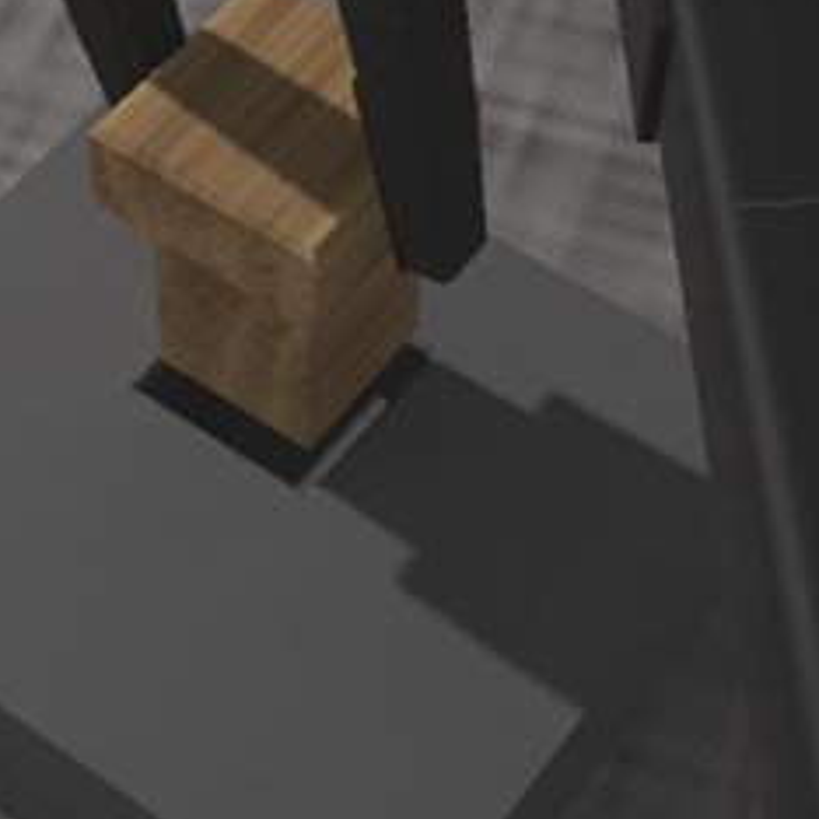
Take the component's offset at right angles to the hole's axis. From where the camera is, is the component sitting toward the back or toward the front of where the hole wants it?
back
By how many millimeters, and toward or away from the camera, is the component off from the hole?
1 mm away from the camera.
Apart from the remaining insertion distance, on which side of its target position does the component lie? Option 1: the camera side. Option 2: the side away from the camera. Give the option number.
2
